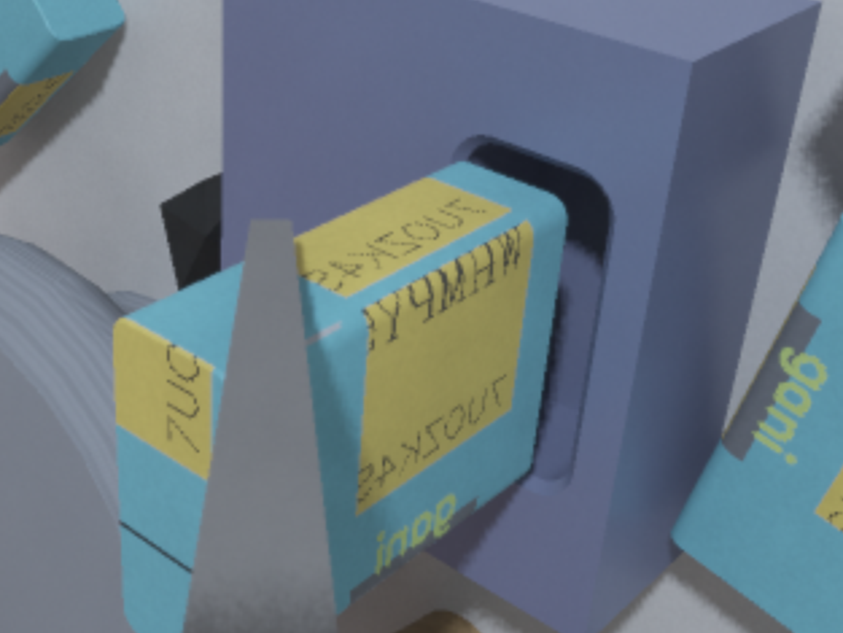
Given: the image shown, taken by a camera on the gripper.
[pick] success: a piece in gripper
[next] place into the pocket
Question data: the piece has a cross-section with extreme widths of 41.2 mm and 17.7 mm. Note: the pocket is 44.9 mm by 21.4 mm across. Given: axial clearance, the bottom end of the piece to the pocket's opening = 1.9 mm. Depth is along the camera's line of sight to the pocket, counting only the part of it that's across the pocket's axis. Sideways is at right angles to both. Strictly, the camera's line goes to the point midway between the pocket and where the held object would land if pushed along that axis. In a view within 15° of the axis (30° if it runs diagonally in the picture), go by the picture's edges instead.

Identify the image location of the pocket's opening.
(512, 322)

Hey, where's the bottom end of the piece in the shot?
(492, 322)

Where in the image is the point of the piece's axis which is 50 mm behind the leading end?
(211, 493)

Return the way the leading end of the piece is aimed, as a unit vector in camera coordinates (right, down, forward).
[0.68, -0.34, 0.65]

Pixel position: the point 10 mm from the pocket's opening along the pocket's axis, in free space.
(465, 350)

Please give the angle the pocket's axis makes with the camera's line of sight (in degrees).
42°

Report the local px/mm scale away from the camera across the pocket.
5.8

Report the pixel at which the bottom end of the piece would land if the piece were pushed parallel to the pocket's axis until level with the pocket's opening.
(500, 317)

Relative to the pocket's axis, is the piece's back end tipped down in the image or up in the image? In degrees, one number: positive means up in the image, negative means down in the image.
0

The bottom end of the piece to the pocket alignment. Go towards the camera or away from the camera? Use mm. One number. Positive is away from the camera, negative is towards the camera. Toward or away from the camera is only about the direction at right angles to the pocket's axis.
-1

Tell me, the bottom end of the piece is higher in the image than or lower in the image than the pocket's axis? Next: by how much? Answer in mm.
Higher, 1 mm

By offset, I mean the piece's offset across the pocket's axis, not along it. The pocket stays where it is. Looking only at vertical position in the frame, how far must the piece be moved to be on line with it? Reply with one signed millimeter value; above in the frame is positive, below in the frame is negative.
-1 mm

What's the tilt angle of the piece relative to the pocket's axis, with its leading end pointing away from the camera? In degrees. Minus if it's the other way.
0
